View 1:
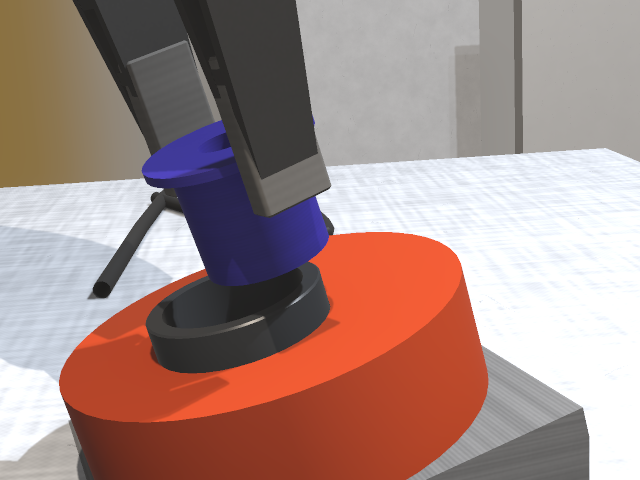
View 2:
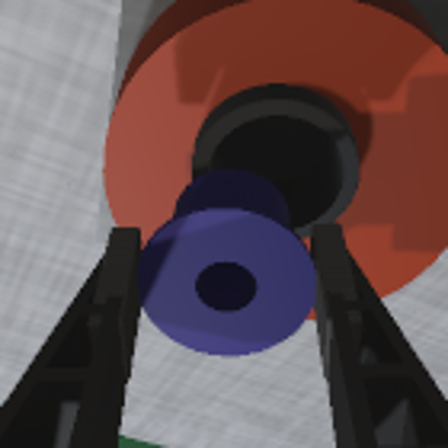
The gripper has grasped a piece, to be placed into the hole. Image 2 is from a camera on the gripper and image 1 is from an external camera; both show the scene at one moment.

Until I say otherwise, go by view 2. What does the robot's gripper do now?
Tilt the piece's tail end 2 degrees to the right and 4 degrees further from the camera, pivoting on its leading end. Shift the piece 10.6 mm to the right and 5.8 mm nearer to the camera. Then guide it straight in.
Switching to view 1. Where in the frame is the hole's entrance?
[232, 294]
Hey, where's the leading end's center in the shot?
[268, 254]
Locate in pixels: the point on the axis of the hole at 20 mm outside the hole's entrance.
[204, 208]
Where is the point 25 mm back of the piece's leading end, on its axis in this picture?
[227, 143]
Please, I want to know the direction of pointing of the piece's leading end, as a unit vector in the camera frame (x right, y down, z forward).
[0.30, 0.88, 0.36]
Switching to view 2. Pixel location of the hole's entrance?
[275, 176]
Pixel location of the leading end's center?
[231, 220]
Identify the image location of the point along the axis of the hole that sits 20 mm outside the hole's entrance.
[280, 226]
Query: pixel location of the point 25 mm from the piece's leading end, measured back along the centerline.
[226, 284]
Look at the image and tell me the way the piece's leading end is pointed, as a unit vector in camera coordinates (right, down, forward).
[0.05, -0.51, 0.86]
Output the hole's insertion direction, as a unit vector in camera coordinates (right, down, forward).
[0.01, -0.57, 0.82]
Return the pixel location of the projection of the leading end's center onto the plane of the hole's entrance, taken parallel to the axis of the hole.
[231, 200]
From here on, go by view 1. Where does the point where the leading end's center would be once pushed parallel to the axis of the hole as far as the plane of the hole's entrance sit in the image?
[279, 291]
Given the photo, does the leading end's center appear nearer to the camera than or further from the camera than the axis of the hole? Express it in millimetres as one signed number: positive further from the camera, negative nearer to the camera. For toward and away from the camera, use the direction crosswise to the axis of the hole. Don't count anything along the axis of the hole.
-7.1
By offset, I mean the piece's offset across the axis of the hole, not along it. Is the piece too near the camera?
Yes
